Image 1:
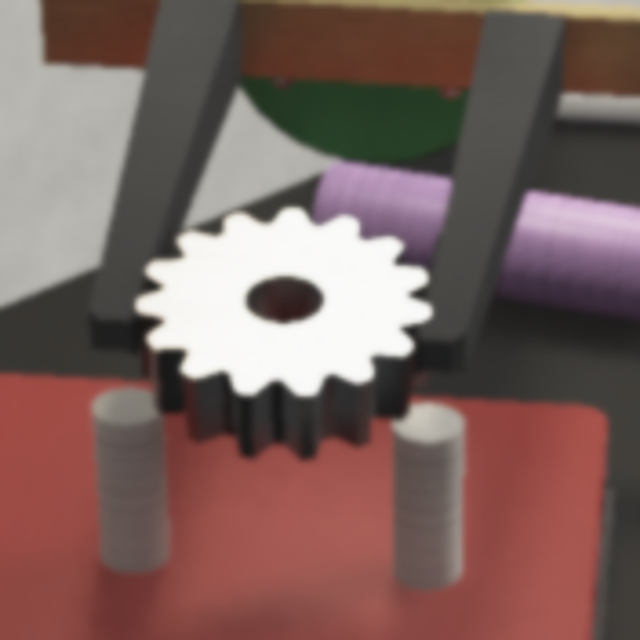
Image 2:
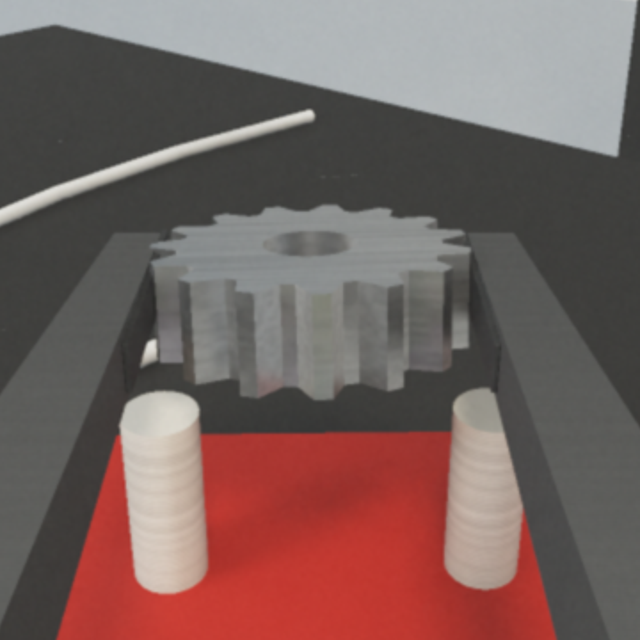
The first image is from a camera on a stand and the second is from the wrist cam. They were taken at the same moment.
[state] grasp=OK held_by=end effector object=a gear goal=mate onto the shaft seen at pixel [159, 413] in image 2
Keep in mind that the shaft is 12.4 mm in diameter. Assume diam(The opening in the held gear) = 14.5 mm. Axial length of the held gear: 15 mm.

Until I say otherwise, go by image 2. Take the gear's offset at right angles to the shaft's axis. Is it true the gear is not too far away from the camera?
No
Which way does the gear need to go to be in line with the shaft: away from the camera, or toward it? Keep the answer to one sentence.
It needs to go toward the camera.
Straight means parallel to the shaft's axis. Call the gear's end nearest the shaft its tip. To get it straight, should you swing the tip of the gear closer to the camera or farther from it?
farther
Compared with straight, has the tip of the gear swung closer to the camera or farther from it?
closer
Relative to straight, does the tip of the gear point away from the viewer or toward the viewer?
toward
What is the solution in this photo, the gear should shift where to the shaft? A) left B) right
A
